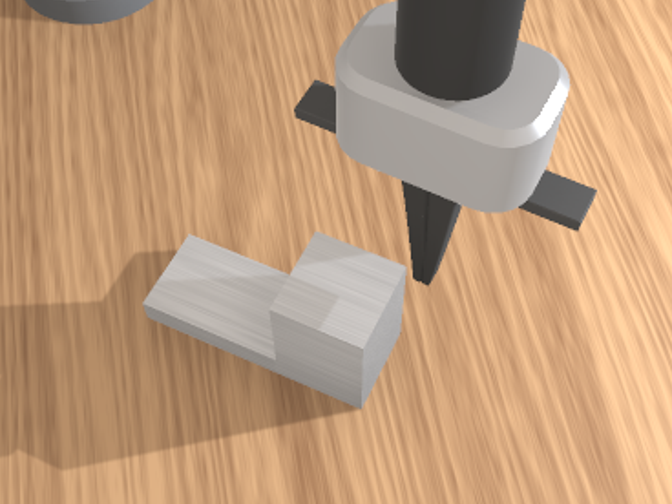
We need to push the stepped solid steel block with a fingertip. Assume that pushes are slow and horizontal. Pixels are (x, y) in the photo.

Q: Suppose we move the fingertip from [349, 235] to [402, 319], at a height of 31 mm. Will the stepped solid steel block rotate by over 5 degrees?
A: Yes
